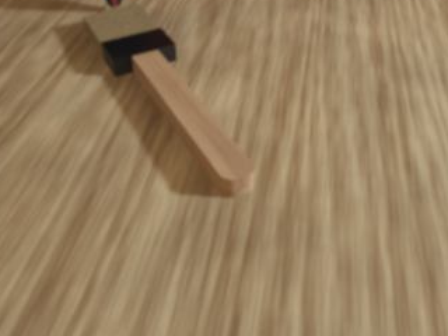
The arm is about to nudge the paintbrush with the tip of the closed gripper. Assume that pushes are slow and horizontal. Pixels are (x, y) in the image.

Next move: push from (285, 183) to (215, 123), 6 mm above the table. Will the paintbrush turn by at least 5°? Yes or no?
No
